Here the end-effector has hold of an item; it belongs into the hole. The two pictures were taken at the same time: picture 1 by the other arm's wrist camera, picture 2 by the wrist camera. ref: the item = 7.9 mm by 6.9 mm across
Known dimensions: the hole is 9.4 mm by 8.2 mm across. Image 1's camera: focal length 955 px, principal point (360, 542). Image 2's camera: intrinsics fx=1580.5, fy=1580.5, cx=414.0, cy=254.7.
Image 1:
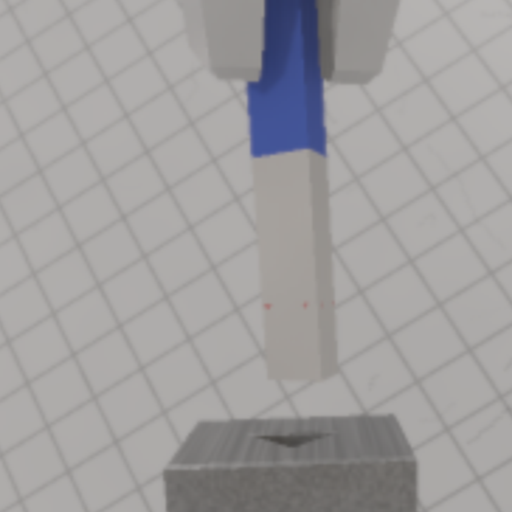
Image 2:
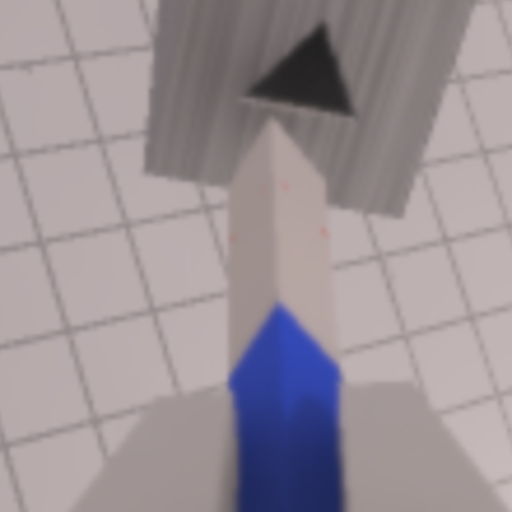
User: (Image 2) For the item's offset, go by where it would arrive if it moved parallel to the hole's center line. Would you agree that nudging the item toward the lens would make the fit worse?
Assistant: No
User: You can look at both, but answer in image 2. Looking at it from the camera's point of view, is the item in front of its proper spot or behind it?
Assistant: behind
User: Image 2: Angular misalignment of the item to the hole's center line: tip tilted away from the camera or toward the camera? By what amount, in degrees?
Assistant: Toward, 1.6 degrees
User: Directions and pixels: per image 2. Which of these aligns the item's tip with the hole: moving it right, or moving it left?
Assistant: Right
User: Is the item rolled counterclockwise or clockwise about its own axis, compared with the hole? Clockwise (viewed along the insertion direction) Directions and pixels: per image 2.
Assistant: Counterclockwise
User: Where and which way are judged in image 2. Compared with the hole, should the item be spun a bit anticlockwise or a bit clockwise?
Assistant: clockwise
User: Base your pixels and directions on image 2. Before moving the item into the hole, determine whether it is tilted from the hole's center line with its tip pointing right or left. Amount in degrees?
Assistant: Left, 0.6 degrees
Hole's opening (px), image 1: (293, 436)
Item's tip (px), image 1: (309, 378)
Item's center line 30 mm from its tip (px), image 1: (290, 65)
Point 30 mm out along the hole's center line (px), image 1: (278, 116)
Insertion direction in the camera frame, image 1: [0.03, 0.96, 0.29]
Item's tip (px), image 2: (274, 161)
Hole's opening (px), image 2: (307, 82)
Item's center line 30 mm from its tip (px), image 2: (286, 432)
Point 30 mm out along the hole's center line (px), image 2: (320, 322)
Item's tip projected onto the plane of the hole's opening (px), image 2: (273, 125)
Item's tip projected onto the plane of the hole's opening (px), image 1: (311, 427)
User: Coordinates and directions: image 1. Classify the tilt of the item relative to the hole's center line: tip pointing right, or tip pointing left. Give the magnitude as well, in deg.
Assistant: Right, 0.9 degrees
